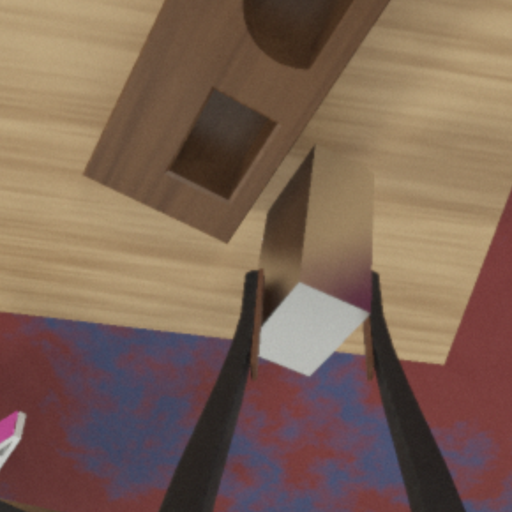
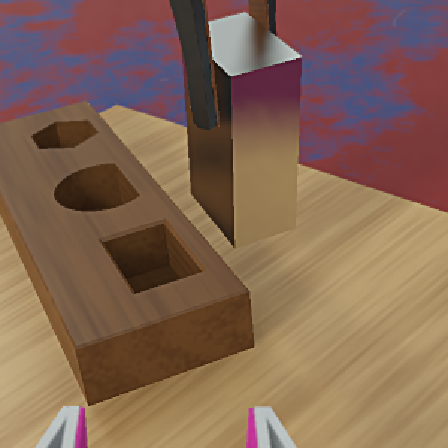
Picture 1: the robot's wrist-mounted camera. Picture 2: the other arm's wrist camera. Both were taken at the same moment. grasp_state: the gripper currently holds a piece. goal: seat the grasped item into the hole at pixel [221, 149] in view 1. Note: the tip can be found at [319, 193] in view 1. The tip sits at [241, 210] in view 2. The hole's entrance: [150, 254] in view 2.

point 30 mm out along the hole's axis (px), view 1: [208, 209]
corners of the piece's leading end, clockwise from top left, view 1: [315, 143], [374, 173], [322, 237], [267, 211]
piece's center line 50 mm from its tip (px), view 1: [305, 323]
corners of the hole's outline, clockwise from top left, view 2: [102, 239], [163, 220], [202, 269], [135, 291]
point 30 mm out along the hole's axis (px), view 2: [134, 159]
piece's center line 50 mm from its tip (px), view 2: [239, 53]
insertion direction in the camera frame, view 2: [0.13, 0.82, 0.56]
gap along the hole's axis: 2 mm
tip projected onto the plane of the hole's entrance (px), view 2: [242, 217]
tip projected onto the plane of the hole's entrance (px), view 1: [319, 188]
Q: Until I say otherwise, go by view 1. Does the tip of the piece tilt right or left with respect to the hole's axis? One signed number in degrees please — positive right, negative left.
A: 2
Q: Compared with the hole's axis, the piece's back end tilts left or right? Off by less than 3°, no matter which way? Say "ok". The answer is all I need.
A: ok
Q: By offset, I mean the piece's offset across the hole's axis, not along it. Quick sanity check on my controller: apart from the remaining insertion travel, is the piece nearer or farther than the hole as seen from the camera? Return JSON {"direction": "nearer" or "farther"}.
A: {"direction": "farther"}
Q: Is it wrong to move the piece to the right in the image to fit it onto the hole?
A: Yes
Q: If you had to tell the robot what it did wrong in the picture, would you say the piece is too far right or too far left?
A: I'd say it's too far right.
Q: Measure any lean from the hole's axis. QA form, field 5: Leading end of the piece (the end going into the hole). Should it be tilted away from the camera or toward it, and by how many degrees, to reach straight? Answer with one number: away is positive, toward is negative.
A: 7°
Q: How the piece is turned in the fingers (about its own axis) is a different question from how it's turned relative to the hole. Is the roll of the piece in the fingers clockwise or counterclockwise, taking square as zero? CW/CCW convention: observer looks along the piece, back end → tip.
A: clockwise
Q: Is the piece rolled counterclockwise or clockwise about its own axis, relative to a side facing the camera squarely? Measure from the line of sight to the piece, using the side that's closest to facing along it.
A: clockwise
